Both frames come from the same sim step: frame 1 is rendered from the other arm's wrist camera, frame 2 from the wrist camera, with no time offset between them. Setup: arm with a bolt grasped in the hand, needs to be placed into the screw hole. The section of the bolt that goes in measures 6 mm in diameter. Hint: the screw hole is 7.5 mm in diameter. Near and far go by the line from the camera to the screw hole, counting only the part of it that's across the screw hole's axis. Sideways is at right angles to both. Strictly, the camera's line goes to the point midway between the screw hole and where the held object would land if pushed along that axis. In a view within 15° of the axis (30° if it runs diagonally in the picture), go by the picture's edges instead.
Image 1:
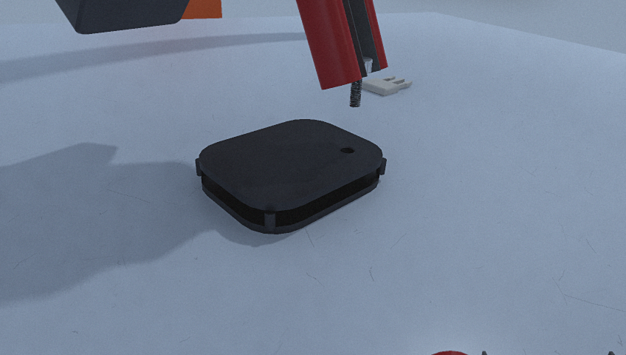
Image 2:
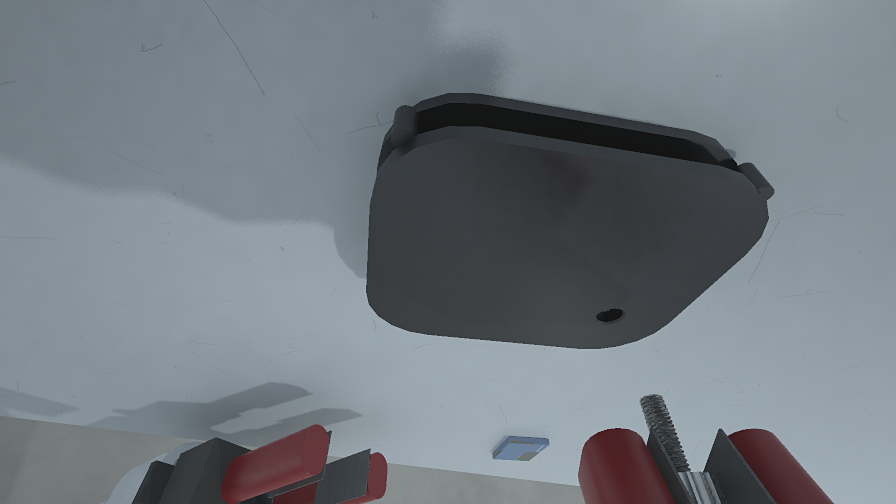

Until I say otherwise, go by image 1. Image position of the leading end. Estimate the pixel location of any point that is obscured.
[354, 106]

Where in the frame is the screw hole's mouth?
[347, 149]

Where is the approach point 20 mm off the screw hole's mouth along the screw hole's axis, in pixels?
[351, 116]

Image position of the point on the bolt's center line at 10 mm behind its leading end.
[356, 87]

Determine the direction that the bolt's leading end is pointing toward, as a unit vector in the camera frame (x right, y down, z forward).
[-0.02, 0.87, 0.49]

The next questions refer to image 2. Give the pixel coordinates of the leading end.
[650, 398]

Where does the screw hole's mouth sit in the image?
[610, 316]

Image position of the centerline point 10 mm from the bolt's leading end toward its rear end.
[665, 440]

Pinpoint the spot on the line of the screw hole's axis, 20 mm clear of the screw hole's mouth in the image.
[630, 382]

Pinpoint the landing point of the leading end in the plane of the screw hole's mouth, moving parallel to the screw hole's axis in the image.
[623, 316]

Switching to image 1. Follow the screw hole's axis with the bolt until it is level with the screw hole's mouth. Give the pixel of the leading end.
[350, 147]
